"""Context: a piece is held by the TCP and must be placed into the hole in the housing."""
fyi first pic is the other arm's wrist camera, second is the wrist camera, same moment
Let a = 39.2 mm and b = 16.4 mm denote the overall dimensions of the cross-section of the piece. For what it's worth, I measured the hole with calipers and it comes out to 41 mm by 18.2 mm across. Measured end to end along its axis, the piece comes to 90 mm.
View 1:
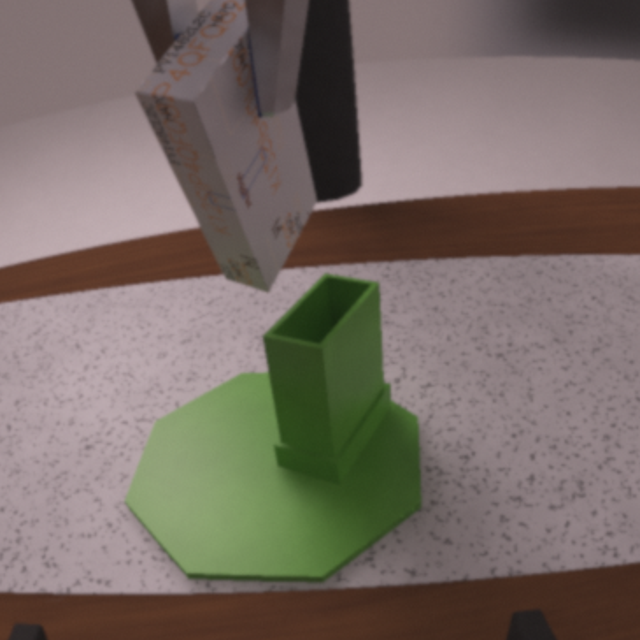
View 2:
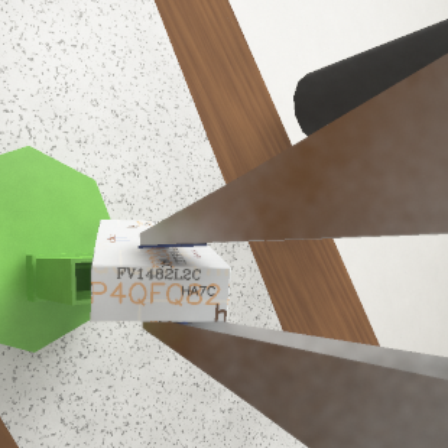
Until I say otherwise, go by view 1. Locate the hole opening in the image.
[323, 307]
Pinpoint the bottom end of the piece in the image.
[272, 239]
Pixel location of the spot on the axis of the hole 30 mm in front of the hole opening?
[315, 227]
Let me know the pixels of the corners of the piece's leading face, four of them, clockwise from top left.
[275, 191], [317, 202], [268, 293], [226, 279]
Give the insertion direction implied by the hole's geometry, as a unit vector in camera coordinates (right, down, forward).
[0.08, 0.75, 0.66]
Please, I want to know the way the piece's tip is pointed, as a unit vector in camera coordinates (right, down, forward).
[0.10, 0.29, 0.95]
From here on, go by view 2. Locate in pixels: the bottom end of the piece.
[142, 237]
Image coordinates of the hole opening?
[113, 279]
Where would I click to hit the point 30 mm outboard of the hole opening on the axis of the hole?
[145, 281]
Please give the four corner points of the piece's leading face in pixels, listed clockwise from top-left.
[100, 219], [183, 221], [182, 255], [99, 253]
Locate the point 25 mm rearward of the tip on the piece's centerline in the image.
[145, 248]
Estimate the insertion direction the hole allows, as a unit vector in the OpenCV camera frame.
[-0.57, 0.02, 0.82]
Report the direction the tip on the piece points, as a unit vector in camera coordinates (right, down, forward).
[-0.10, -0.20, 0.98]
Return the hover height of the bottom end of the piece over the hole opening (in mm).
21.2
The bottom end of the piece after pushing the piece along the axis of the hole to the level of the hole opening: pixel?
[119, 239]
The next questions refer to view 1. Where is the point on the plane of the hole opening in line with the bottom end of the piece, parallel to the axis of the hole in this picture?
[279, 292]
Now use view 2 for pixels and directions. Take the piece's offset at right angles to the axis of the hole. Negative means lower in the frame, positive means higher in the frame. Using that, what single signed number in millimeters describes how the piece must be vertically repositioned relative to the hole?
-20.3 mm
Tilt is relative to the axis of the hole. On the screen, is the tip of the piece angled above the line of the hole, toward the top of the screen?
Yes
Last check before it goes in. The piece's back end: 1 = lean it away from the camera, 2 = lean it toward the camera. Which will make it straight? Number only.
1
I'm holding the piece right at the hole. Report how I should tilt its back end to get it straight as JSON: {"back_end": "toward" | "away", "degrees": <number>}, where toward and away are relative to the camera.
{"back_end": "away", "degrees": 29}
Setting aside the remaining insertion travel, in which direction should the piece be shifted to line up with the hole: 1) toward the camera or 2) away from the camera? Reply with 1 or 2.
1
